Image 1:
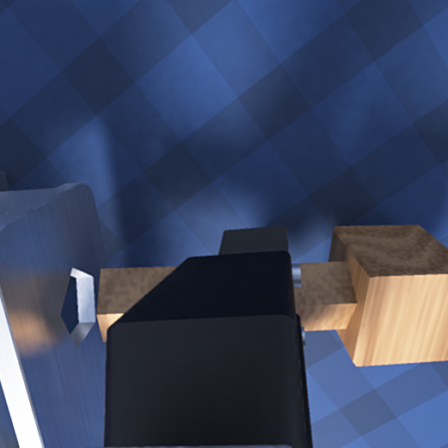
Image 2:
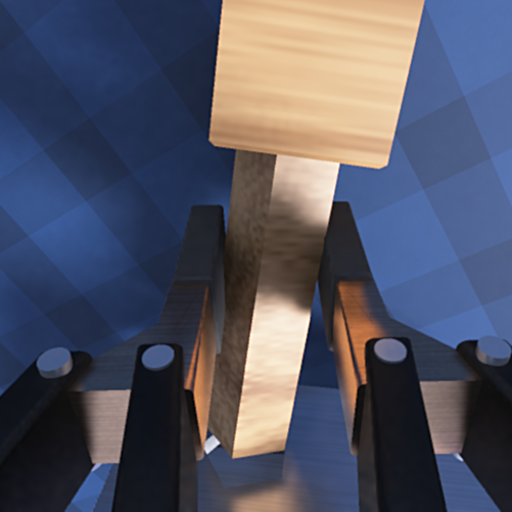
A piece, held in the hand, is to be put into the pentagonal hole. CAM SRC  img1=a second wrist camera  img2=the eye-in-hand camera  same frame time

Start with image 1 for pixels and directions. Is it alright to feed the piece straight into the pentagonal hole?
Not yet. Swing the piece's rear end 12 degrees toward the camera, pivoting on its tip. Roll it 7 degrees clockwise, as seen from its rear end. Shift the piece 0.0008 m down in the image and 0.0013 m toward the camera. Then guide it straight in.
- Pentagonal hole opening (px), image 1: (80, 305)
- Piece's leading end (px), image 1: (104, 301)
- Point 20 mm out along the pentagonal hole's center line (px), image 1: (147, 302)
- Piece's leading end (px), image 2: (247, 427)
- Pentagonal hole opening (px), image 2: (247, 449)
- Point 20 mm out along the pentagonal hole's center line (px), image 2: (246, 394)
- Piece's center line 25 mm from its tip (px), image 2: (260, 344)
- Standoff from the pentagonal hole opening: 0.0065 m
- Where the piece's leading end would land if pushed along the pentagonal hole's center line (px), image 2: (247, 444)
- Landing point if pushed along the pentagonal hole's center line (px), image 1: (82, 302)

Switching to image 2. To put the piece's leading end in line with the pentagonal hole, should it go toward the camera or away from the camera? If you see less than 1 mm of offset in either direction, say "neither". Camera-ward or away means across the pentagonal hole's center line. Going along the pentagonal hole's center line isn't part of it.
Toward

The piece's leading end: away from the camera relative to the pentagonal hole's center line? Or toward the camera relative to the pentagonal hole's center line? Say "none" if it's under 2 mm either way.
none
